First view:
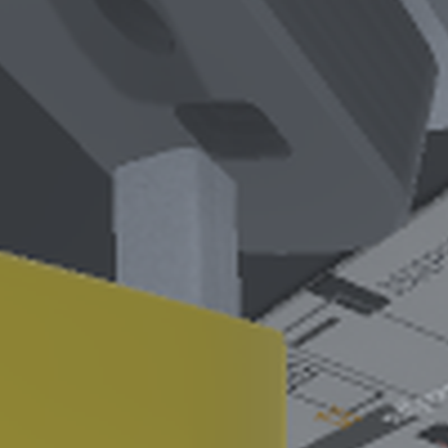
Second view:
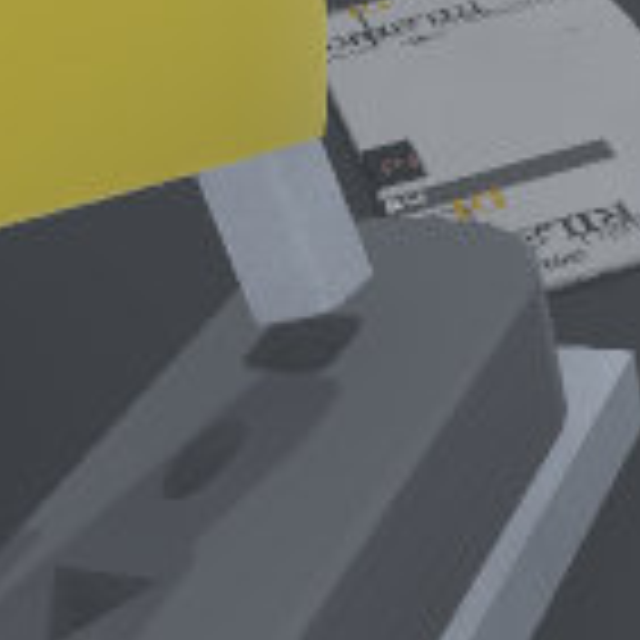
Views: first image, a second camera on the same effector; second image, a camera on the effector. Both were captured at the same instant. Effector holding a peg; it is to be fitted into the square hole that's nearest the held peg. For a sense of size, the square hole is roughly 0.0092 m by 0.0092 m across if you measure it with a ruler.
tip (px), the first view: [174, 175]
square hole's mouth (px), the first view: [230, 132]
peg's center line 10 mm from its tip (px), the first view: [177, 273]
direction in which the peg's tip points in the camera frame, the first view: [-0.08, -0.92, 0.38]
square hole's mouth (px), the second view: [301, 340]
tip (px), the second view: [315, 299]
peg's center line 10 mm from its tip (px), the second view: [274, 197]
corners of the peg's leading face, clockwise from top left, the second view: [250, 329], [300, 286], [379, 270], [332, 314]
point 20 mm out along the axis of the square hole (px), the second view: [251, 145]
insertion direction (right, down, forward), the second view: [0.18, 0.90, 0.39]
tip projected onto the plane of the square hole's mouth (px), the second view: [329, 352]
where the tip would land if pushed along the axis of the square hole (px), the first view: [188, 125]
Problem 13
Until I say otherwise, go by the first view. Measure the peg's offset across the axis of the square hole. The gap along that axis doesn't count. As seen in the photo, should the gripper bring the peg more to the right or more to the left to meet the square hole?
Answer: It should bring it more to the right.
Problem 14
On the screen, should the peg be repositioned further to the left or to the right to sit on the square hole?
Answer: It should be repositioned further to the right.
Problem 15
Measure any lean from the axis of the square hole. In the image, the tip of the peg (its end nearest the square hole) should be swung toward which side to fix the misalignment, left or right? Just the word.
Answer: right
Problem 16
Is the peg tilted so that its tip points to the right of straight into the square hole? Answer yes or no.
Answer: no
